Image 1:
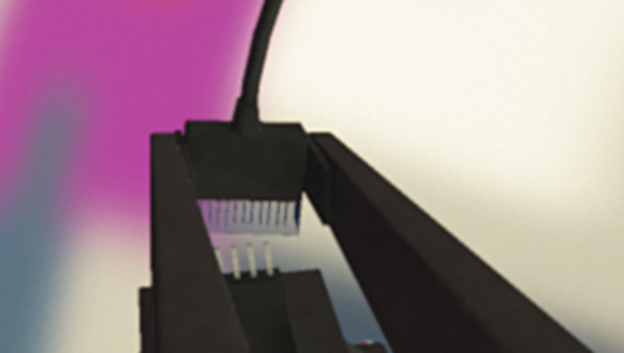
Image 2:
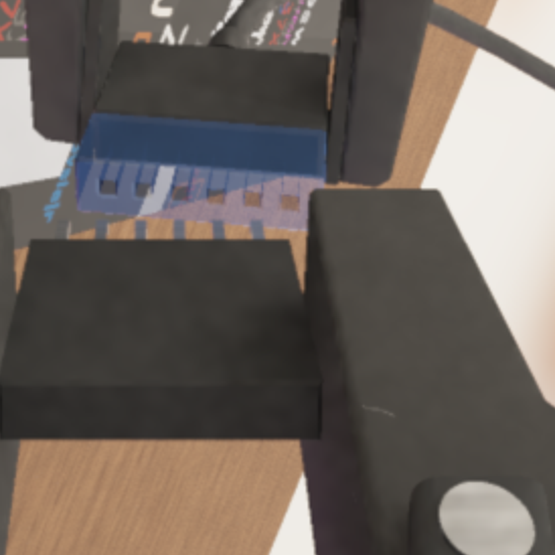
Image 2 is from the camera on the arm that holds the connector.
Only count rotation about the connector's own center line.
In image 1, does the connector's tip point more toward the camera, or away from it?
toward

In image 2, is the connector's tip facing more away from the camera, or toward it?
away
